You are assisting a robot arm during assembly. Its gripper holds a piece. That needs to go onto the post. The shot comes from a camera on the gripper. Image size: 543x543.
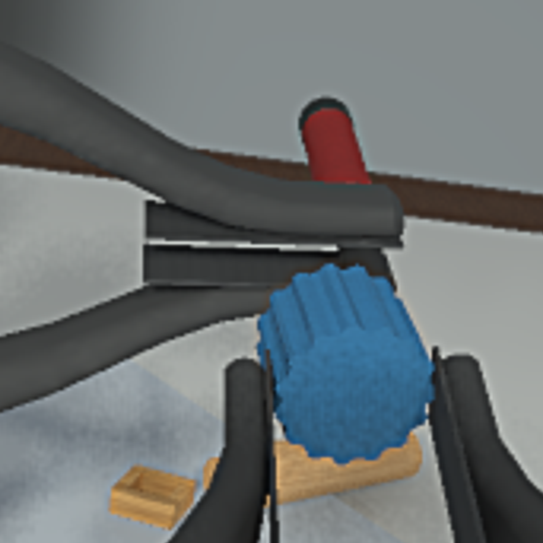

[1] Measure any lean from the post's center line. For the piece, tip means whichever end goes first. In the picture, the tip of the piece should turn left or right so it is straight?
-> right
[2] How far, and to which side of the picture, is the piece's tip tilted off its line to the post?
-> 5° to the left
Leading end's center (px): [331, 331]
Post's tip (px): [372, 294]
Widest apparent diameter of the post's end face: 46 px
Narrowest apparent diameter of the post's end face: 39 px
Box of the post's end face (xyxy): [349, 274, 394, 313]
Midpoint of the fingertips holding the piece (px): [350, 383]
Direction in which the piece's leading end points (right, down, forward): [-0.16, -0.51, 0.84]
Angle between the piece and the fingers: 7°
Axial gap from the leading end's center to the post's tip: 9.7 mm
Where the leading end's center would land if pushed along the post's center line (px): [323, 297]
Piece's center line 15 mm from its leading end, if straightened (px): [344, 392]
